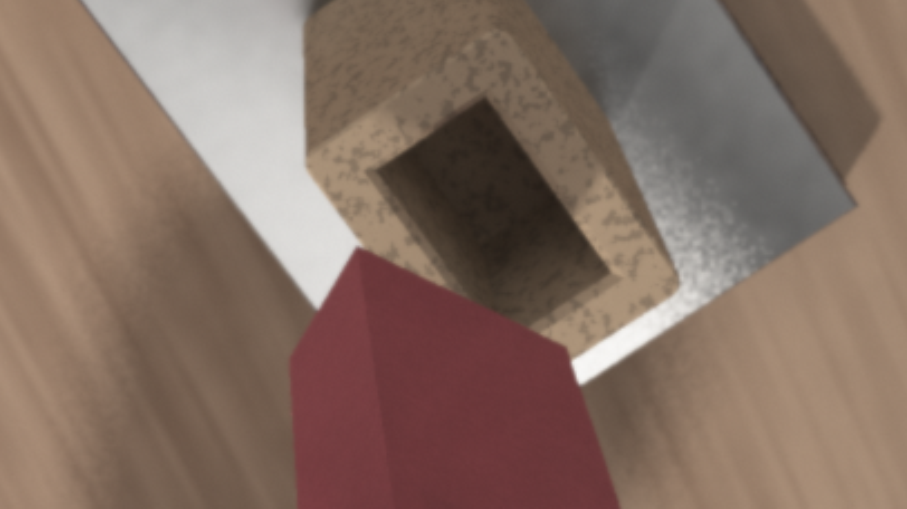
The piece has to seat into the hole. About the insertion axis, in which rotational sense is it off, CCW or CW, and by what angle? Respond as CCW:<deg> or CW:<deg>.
CCW:26
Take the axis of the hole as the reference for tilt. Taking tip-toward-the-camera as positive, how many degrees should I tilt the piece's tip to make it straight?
-3 degrees
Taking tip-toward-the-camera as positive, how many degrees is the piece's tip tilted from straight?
3 degrees
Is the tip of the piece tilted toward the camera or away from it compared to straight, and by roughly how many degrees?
Toward the camera, 3°
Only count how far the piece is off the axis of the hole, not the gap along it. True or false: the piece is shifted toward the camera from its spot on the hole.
False
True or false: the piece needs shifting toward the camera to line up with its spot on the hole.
True
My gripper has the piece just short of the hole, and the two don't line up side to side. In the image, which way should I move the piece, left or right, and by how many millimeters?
Right, 10.0 mm
